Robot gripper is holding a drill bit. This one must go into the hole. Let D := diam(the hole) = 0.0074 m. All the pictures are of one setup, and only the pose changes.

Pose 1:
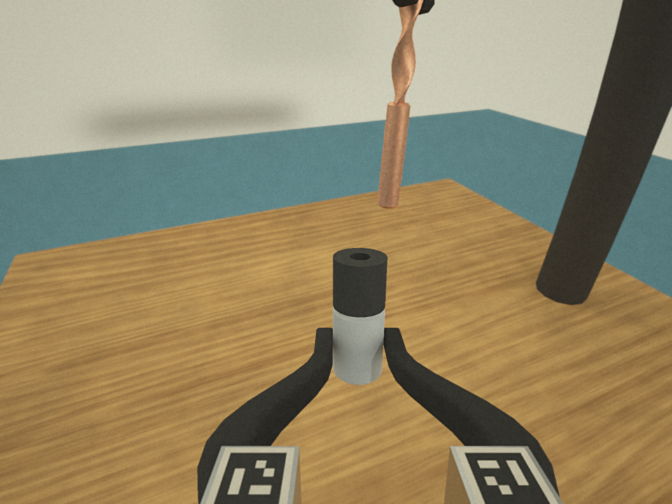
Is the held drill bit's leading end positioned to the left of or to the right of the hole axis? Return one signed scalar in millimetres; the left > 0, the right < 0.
-8.8

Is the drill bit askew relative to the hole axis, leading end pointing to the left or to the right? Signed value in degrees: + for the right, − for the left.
-3.3

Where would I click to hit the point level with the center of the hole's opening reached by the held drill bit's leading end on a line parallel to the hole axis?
(385, 257)

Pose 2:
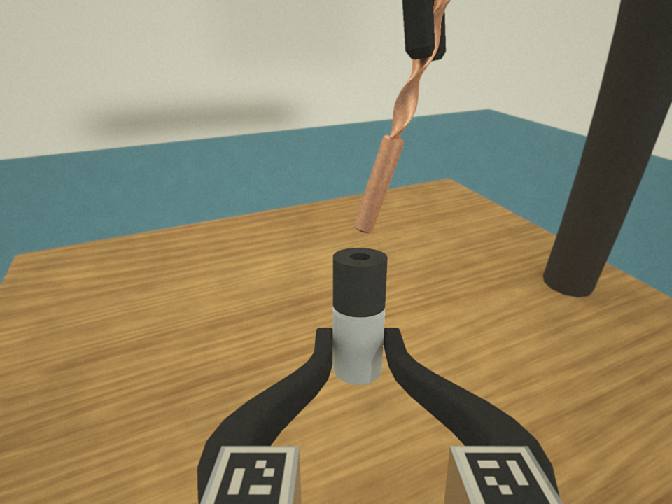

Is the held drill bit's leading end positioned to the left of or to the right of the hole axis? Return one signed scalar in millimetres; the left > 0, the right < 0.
-0.7

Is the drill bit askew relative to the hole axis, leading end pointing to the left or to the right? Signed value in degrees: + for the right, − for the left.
-16.9

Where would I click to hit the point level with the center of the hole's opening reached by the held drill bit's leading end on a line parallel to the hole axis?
(362, 255)

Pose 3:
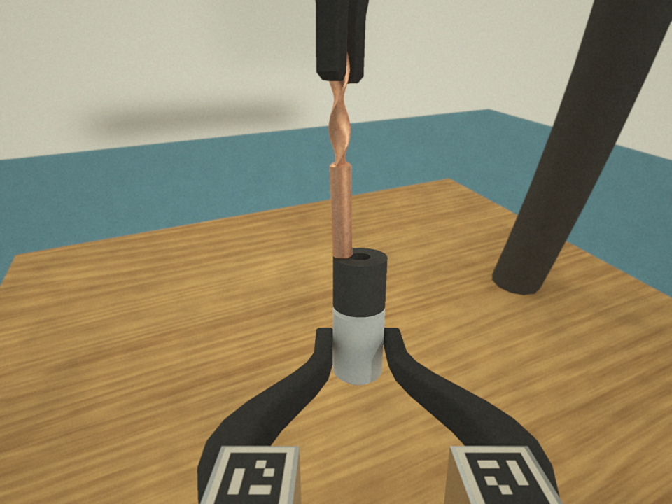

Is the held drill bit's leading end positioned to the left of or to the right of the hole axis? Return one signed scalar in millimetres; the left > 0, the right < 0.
+6.2

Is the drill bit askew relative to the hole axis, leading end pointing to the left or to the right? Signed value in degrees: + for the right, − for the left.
+1.6

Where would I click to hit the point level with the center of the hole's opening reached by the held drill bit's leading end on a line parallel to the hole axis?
(342, 257)

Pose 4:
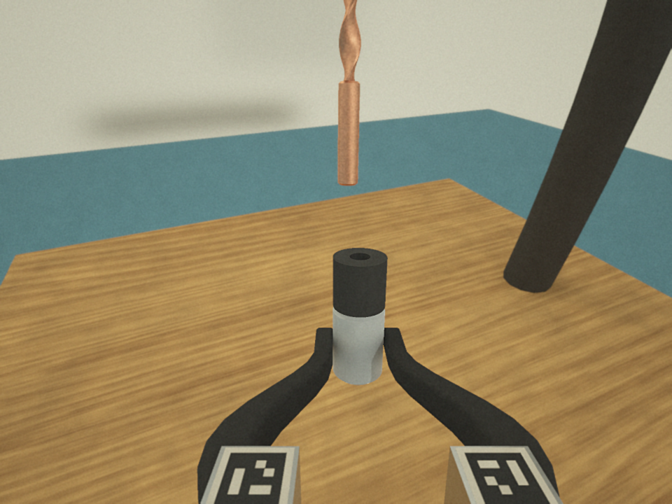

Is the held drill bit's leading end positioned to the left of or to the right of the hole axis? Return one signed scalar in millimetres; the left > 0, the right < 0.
+4.8

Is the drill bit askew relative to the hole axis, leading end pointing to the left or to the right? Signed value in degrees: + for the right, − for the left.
-0.3

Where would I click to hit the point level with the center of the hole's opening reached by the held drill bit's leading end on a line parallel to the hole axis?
(346, 252)

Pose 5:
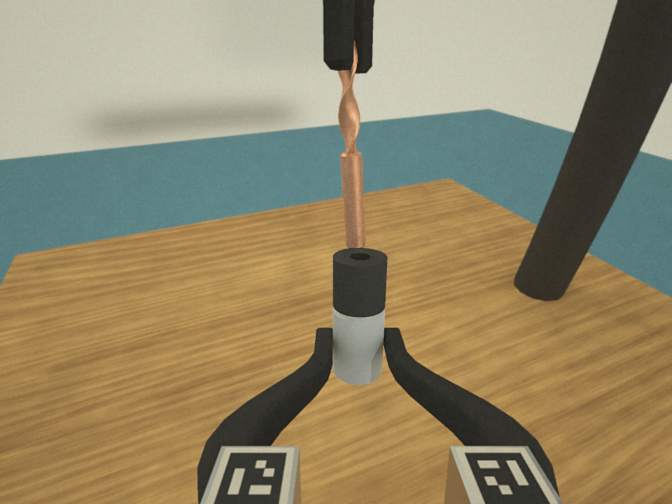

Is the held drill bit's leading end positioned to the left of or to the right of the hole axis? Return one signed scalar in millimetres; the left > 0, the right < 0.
+1.6

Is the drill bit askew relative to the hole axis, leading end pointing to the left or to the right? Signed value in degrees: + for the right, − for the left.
+3.8

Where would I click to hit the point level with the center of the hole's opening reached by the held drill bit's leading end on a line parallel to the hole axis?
(355, 255)
